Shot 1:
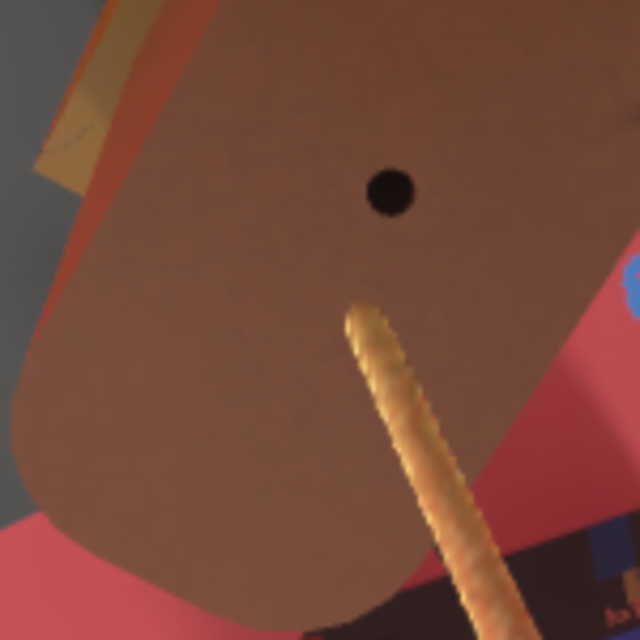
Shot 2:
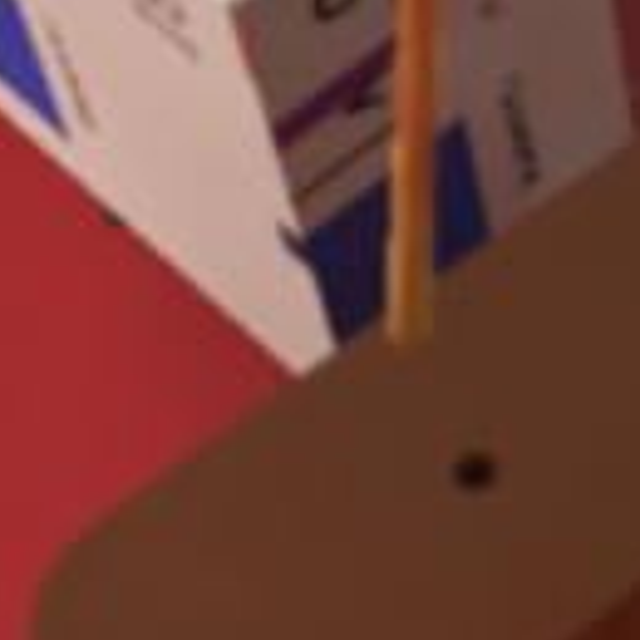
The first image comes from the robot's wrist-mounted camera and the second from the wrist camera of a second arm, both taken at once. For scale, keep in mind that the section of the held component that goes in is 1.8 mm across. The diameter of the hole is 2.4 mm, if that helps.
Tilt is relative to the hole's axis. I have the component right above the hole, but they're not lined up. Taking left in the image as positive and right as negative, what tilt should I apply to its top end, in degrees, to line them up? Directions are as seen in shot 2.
8°
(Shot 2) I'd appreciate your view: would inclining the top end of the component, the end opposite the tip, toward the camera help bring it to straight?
No
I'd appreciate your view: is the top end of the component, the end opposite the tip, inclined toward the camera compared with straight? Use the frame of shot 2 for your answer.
Yes
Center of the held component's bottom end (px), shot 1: (355, 301)
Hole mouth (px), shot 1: (391, 192)
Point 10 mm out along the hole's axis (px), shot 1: (390, 265)
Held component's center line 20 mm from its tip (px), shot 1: (446, 501)
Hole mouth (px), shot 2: (475, 471)
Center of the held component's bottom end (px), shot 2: (408, 355)
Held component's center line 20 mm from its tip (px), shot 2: (415, 136)
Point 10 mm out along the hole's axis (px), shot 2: (448, 365)
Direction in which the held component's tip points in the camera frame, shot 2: [-0.15, 0.50, 0.85]
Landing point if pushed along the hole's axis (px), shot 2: (441, 480)
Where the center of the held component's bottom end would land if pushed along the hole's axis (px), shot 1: (359, 213)
